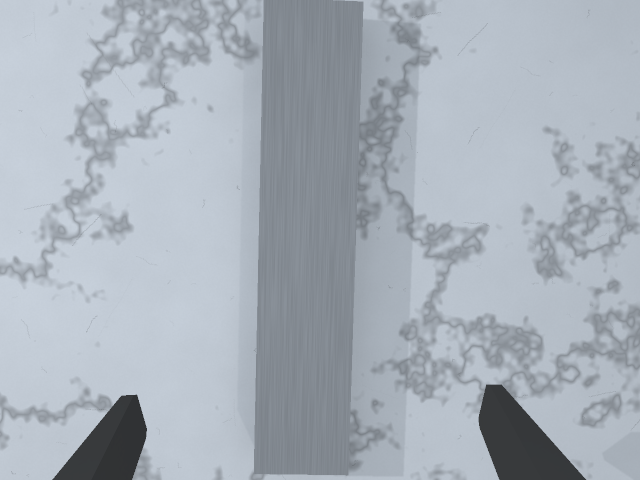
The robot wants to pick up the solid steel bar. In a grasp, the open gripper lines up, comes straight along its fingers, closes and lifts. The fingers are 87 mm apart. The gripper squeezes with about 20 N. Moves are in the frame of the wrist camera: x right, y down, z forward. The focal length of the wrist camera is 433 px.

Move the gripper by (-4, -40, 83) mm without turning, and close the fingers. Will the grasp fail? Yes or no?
No

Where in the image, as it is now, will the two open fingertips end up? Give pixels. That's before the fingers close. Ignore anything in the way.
(210, 247) and (405, 243)

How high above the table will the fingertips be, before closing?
9 mm
